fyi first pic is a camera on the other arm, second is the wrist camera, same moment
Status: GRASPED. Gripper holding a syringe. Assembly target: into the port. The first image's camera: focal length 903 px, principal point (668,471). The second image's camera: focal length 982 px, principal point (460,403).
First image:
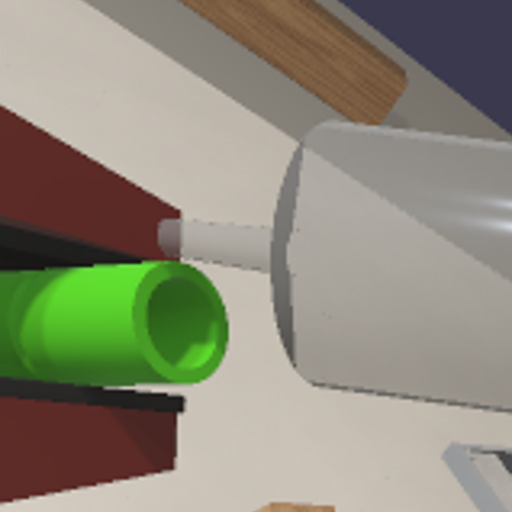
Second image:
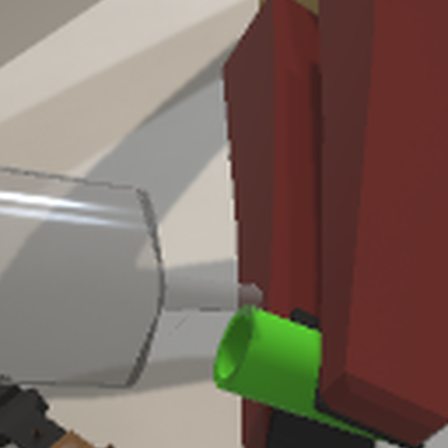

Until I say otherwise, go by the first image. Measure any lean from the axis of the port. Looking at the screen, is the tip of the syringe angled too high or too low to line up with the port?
Too high
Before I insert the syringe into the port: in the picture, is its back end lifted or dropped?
Dropped
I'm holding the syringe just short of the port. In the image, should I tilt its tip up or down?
Down
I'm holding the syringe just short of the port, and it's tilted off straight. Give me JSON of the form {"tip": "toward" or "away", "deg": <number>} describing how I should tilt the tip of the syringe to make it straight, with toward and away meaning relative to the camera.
{"tip": "away", "deg": 11.2}
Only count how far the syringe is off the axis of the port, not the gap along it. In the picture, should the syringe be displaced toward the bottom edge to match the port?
Yes
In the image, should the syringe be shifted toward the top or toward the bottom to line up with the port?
Toward the bottom
